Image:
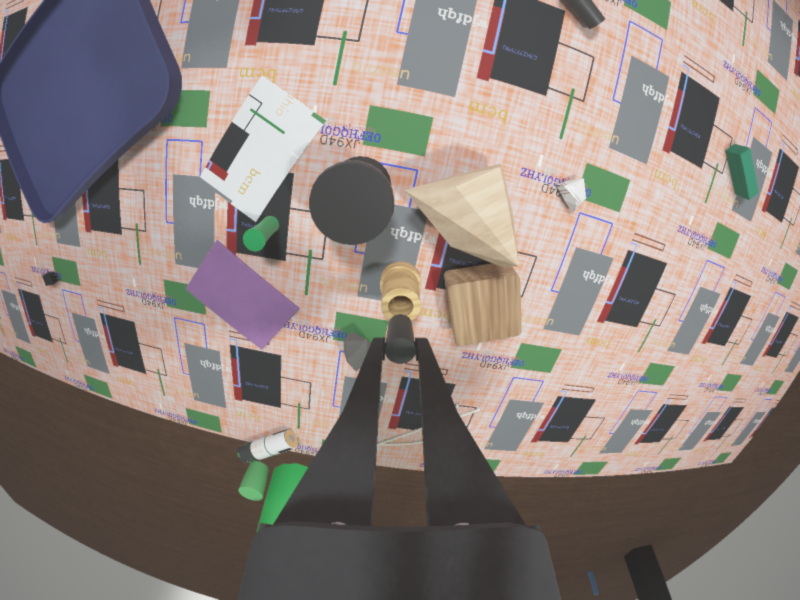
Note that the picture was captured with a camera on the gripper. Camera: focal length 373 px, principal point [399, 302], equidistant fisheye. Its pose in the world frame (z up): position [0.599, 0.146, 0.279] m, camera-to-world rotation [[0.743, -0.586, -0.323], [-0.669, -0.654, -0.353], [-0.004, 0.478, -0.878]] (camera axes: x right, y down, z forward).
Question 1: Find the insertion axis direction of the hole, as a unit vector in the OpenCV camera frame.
[0.00, -0.48, 0.88]
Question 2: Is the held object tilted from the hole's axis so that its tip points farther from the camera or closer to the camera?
Farther
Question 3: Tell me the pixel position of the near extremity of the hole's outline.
[400, 295]
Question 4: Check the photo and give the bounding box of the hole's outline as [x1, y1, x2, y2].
[388, 295, 413, 317]
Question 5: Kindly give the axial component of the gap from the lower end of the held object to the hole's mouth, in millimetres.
14.1 mm
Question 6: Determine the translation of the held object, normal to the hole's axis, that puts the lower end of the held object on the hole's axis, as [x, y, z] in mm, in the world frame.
[3.3, 3.2, 0.0]
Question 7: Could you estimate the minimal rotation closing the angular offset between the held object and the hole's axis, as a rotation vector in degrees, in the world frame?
[2, -2, 0]
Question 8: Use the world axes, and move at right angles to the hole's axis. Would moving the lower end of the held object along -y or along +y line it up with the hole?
+y
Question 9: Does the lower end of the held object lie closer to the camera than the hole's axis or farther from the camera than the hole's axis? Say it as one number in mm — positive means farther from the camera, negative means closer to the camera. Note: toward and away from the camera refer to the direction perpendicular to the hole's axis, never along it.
4.6
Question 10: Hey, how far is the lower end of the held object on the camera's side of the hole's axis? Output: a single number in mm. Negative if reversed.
-4.6
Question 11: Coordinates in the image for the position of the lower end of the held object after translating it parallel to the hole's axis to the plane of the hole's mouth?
[400, 312]
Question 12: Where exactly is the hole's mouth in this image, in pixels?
[400, 306]
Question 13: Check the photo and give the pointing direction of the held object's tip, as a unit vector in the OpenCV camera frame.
[0.00, -0.43, 0.90]
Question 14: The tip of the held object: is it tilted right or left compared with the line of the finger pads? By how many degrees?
Left, 0.2°
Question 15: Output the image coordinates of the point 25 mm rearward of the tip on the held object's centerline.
[400, 347]
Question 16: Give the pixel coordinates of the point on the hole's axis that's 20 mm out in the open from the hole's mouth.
[400, 323]
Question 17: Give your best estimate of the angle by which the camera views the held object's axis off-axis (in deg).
29.1°
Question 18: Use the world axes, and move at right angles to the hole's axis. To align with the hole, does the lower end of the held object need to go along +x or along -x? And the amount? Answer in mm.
+x, 3.3 mm
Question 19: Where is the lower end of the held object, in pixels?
[400, 324]
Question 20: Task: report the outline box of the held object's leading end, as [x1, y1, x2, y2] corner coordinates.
[388, 314, 412, 335]
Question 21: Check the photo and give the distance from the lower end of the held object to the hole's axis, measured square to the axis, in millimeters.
4.6 mm
